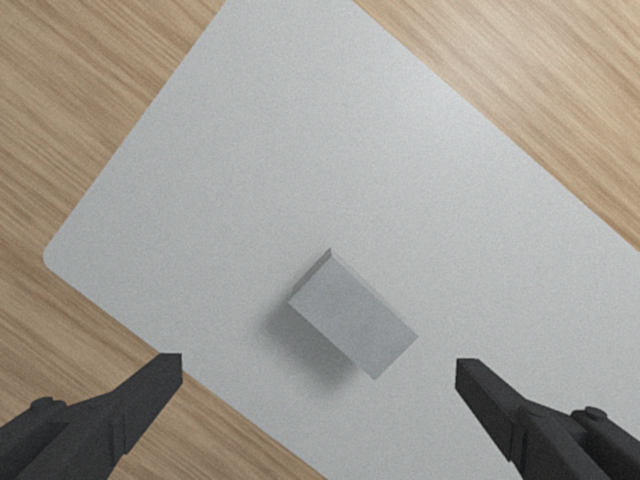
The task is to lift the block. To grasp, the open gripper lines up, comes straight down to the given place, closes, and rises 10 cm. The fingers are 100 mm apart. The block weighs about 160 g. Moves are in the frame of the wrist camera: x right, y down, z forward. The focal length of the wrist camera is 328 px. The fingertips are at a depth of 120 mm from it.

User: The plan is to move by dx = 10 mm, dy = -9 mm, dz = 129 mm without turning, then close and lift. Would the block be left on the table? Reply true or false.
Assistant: false

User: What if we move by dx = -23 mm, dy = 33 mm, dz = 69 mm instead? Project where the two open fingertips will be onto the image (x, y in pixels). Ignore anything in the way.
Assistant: (192, 378) and (365, 381)

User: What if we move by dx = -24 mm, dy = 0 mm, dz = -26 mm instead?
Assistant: (60, 404) and (408, 410)

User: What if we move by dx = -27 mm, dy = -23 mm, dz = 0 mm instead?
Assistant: (108, 304) and (381, 309)

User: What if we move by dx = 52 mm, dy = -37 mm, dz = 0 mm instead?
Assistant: (323, 268) and (596, 272)

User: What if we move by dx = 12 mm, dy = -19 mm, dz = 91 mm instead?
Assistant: (259, 284) and (415, 286)

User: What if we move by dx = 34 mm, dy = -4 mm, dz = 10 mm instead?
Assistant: (279, 348) and (530, 353)

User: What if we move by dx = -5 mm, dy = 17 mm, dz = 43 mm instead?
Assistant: (209, 369) and (410, 372)
